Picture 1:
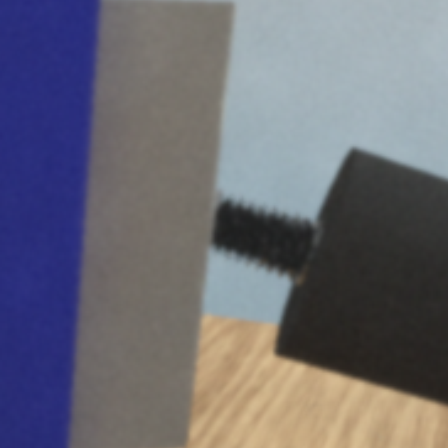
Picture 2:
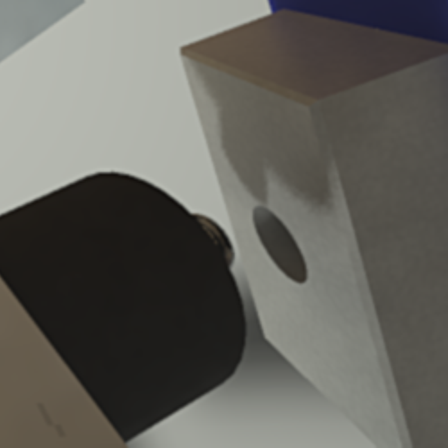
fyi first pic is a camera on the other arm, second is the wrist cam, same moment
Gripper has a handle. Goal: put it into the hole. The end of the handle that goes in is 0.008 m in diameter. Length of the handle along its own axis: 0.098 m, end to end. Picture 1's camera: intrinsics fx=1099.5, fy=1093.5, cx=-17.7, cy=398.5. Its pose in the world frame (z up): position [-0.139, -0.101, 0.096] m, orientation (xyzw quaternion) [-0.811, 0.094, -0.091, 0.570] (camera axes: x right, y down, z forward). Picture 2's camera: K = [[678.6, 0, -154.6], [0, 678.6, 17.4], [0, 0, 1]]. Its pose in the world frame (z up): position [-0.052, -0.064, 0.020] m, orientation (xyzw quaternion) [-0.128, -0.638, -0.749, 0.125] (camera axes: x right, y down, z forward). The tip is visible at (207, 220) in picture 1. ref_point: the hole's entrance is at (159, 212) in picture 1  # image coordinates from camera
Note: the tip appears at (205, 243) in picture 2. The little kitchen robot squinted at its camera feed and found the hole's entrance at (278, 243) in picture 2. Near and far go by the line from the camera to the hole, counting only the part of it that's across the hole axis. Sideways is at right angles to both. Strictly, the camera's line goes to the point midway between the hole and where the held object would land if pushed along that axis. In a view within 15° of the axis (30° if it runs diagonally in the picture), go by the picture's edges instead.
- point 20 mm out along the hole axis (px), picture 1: (319, 211)
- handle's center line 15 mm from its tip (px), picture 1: (334, 260)
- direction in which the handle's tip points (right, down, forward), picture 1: [-0.93, -0.33, 0.14]
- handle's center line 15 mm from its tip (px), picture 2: (123, 285)
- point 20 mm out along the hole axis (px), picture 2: (120, 300)
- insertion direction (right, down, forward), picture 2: [0.94, -0.35, -0.03]
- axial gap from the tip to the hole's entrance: 7 mm
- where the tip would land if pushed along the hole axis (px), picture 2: (261, 223)
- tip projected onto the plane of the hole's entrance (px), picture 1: (148, 220)
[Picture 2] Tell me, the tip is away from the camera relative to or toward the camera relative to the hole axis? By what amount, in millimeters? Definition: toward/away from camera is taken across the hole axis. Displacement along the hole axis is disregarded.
1 mm away
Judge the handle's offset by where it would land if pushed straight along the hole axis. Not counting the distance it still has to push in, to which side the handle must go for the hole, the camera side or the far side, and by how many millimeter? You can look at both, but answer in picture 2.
To the camera side, 1 mm.
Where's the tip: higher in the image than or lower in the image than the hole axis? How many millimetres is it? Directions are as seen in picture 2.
3 mm higher
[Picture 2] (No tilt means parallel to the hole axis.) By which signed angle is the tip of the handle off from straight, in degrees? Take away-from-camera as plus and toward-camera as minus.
+31°
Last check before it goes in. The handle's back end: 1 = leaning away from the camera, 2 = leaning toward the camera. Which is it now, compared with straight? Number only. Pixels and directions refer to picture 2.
2
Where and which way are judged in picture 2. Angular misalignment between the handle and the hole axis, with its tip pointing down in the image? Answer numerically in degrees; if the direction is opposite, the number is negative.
-5
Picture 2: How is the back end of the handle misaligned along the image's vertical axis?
Tilted down
